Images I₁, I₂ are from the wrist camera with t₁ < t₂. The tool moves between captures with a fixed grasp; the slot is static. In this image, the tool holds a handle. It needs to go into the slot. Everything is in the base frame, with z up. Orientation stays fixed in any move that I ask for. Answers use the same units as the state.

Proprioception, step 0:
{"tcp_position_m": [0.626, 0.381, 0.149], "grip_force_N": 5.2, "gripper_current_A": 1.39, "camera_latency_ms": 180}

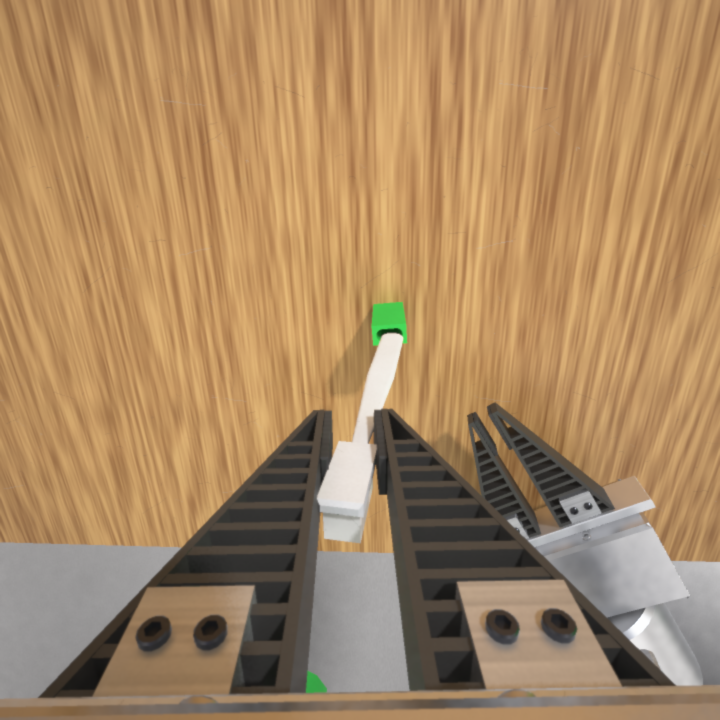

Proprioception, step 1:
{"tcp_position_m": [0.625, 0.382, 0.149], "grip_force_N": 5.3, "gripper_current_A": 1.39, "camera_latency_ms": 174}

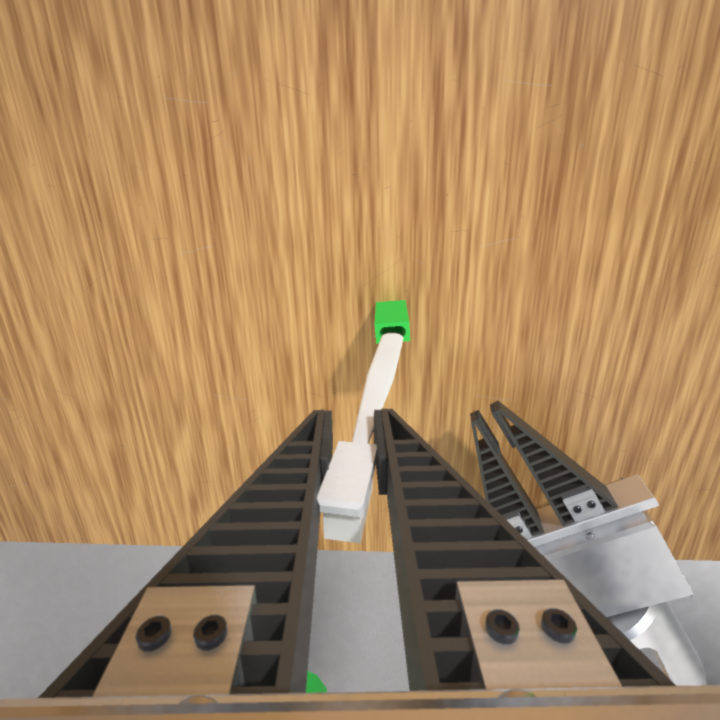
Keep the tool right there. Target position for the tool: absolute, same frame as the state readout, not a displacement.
[0.625, 0.382, 0.149]
